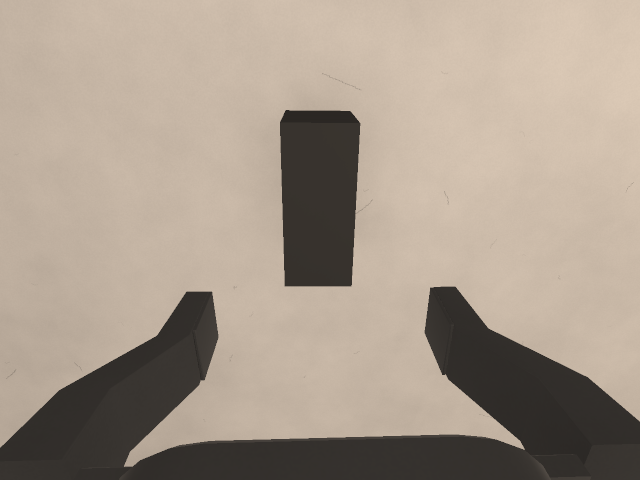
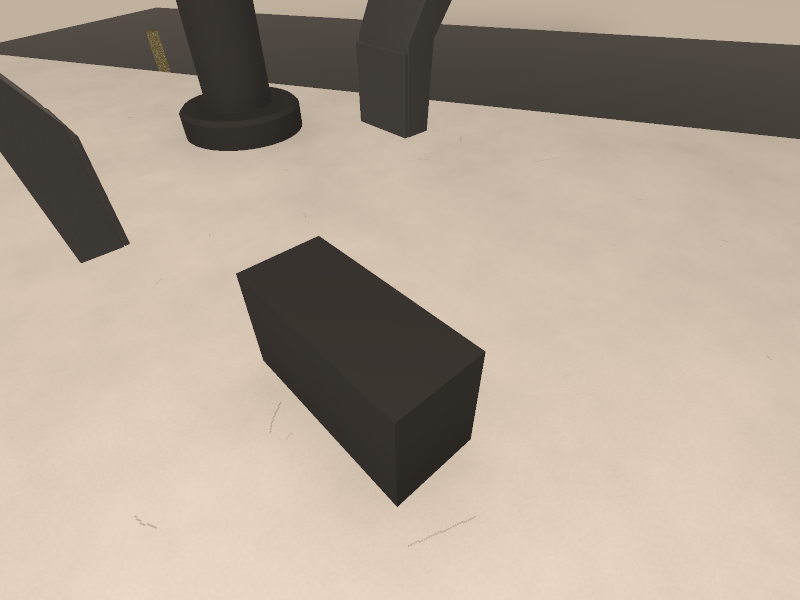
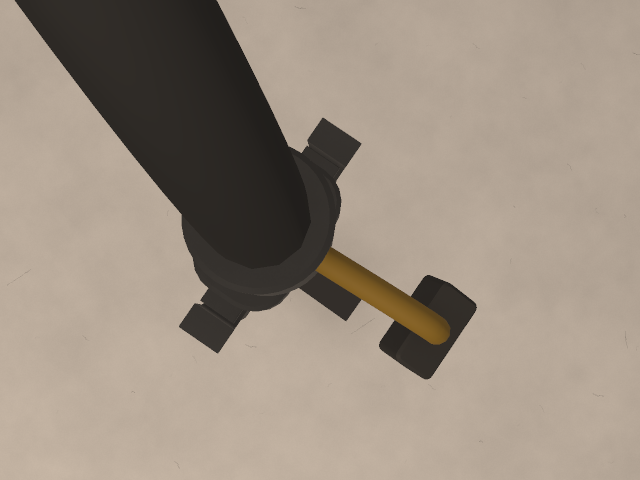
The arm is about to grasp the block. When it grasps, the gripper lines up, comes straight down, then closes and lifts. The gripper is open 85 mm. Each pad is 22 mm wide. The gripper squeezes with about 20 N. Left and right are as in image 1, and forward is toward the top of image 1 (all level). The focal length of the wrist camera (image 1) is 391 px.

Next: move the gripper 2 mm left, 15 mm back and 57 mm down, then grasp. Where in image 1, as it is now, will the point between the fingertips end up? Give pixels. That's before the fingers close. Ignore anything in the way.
[314, 275]

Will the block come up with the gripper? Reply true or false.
true

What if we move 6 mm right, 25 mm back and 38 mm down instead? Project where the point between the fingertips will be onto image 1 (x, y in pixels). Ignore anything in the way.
[331, 310]

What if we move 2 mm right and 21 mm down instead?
[324, 285]

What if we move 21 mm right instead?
[373, 311]

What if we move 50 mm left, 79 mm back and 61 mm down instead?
[239, 362]

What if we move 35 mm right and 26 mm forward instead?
[415, 254]

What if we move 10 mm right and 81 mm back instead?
[342, 450]

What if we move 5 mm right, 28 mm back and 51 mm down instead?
[327, 300]
